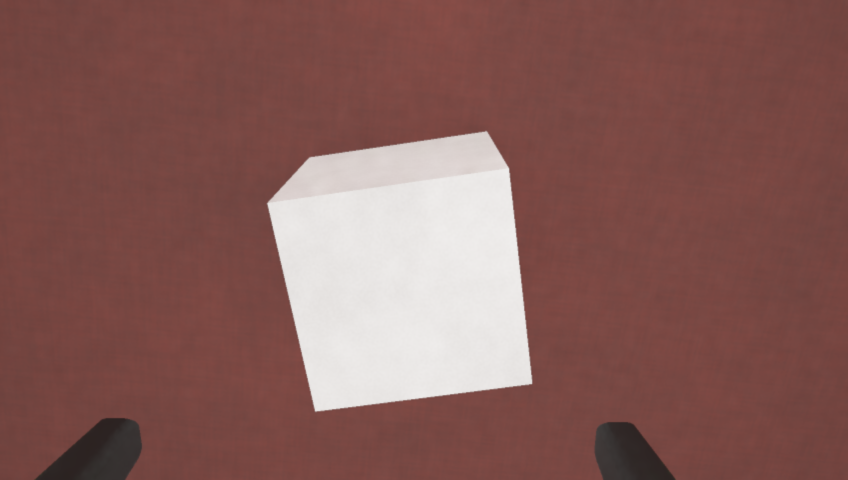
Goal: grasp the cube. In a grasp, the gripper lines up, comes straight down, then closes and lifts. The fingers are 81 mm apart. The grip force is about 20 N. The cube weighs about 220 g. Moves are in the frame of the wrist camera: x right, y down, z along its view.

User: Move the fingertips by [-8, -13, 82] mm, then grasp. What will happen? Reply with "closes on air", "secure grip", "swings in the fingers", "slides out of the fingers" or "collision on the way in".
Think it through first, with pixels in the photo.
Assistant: Open fingertips: [232, 312] and [497, 314]
Their height above the table: 43 mm
Way in: a finger hits the cube at [522, 353].
Answer: collision on the way in
